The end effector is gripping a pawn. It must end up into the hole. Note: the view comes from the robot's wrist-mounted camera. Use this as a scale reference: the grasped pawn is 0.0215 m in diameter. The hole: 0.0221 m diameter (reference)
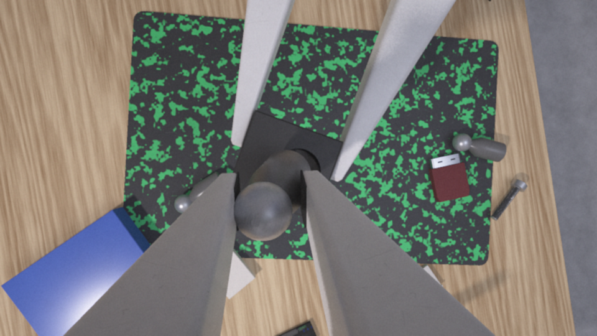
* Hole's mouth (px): (298, 171)
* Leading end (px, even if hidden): (287, 173)
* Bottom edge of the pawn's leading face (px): (288, 194)
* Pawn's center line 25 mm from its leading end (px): (275, 191)
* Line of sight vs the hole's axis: 5°
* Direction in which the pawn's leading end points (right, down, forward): [0.15, -0.26, 0.95]
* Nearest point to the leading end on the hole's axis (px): (300, 171)
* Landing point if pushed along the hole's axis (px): (285, 172)

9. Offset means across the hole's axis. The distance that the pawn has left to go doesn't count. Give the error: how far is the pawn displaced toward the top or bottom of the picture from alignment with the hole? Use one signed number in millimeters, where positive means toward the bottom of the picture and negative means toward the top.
+0.7 mm

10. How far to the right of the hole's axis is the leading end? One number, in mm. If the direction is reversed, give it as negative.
-6.0

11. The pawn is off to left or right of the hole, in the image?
Left

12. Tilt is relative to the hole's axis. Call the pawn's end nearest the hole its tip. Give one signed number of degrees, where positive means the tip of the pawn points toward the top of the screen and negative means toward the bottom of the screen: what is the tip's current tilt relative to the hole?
15

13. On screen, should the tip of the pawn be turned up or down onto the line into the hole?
down

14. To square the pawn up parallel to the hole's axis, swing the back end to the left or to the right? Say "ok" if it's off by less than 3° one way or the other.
Right
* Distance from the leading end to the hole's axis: 6.0 mm
